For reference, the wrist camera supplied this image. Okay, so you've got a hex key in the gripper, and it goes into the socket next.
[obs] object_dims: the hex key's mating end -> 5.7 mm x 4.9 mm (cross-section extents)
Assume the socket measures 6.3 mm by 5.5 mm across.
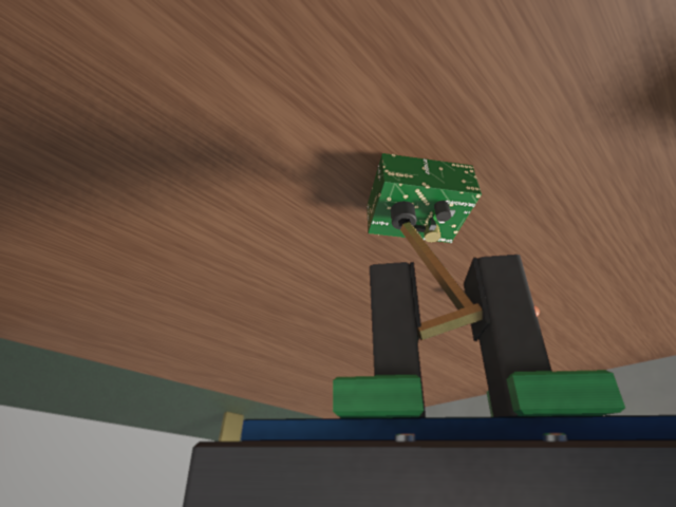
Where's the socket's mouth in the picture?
(404, 222)

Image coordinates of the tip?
(406, 227)

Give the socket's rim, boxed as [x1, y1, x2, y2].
[397, 217, 410, 227]

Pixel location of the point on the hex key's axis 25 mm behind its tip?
(433, 264)

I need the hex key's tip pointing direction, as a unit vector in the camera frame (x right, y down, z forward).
[-0.26, -0.60, 0.76]

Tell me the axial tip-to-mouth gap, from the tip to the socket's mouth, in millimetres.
4.1

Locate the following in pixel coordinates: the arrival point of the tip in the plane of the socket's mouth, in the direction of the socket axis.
(405, 220)

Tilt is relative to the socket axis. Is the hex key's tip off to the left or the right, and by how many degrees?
The left, 19.1°

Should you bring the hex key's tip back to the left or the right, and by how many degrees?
The right, 19.1°

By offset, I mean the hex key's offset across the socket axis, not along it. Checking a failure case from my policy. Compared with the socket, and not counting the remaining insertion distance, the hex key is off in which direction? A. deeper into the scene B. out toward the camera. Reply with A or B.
B

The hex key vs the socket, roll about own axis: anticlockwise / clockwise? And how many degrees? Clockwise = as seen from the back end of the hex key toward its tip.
Hard to tell from this view: probably between 6.0° anticlockwise and 35.0° anticlockwise. I'd look again from closer, or from another side.

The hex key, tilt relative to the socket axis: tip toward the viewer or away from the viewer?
away

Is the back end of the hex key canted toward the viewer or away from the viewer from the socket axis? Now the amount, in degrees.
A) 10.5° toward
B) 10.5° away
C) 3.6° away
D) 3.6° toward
A
